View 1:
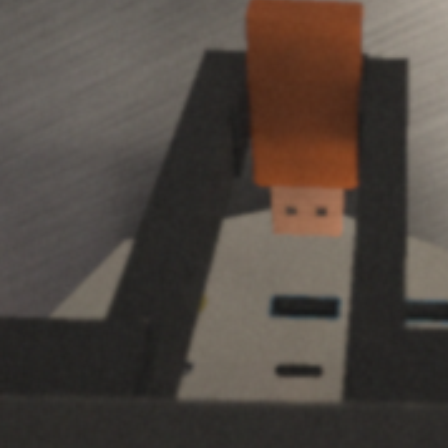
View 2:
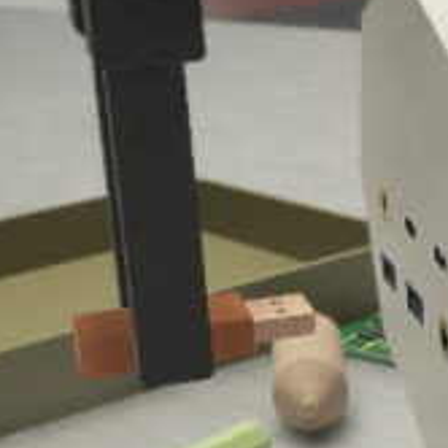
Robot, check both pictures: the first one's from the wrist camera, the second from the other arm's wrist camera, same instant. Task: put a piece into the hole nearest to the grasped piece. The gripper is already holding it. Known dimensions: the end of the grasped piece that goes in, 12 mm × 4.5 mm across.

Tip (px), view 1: (308, 227)
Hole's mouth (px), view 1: (305, 307)
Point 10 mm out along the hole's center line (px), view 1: (306, 269)
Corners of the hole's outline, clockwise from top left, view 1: (273, 295), (339, 298), (338, 318), (270, 316)
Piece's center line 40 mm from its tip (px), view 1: (305, 32)
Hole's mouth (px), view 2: (414, 303)
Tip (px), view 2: (308, 313)
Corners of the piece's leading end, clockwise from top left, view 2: (301, 293), (314, 312), (316, 334), (303, 315)
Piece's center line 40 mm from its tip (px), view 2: (98, 343)
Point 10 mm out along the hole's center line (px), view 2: (364, 309)
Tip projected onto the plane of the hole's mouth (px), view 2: (414, 299)
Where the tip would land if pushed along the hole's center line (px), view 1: (305, 309)

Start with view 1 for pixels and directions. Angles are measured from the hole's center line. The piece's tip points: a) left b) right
b

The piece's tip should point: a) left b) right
a

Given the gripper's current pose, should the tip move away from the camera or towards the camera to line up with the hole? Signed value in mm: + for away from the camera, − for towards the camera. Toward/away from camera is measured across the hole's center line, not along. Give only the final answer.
0.7

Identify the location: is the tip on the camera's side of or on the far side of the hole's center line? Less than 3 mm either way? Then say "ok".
ok

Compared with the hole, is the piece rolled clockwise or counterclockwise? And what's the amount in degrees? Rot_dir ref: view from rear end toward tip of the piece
Clockwise, 1°

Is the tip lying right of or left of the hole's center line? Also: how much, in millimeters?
0.0 mm

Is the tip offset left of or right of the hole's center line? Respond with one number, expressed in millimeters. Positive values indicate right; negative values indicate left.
0.0

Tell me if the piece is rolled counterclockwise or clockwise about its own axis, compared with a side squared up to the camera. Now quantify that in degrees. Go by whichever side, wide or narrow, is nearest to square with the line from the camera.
Clockwise, 6°

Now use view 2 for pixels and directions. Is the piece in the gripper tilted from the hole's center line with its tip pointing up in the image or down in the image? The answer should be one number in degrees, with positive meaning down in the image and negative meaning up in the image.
-1
